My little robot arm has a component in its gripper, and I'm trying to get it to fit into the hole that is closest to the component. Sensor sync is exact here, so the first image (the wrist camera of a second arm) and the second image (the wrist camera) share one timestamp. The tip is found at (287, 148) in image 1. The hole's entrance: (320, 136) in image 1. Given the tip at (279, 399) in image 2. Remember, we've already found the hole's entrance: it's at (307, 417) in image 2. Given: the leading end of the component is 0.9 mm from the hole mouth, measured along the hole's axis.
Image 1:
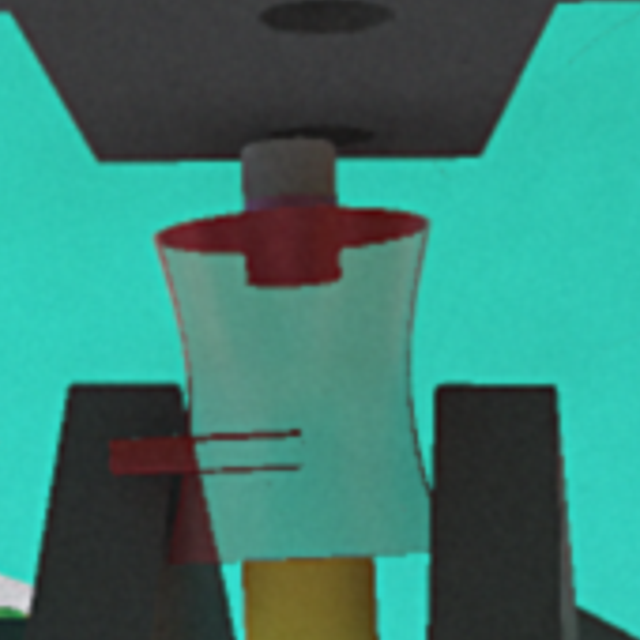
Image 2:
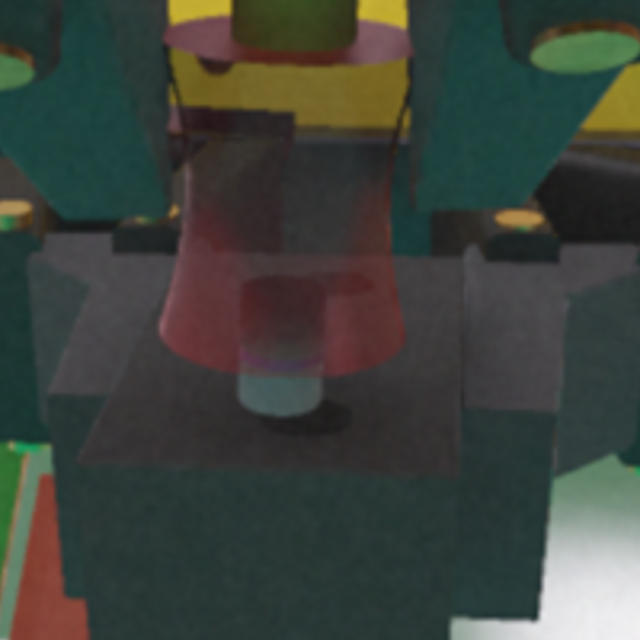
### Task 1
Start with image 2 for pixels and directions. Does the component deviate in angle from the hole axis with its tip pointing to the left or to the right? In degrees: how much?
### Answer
2.7 degrees left

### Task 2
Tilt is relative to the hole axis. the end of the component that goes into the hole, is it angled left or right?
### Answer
left

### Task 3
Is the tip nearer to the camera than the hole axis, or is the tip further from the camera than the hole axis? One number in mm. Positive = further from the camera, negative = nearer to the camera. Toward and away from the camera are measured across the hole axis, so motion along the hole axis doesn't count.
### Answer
1.2

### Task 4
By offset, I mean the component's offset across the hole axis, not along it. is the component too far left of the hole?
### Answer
yes

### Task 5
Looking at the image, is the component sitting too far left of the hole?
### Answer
Yes
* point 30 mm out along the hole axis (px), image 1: (323, 626)
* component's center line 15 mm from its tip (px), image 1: (299, 392)
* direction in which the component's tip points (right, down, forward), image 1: [-0.04, -1.00, 0.07]
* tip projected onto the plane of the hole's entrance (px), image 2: (279, 410)
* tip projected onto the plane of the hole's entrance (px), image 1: (287, 134)

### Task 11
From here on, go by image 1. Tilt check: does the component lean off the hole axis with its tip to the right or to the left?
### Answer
left

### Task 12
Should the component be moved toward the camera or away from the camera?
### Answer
away from the camera

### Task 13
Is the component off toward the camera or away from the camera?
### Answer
toward the camera
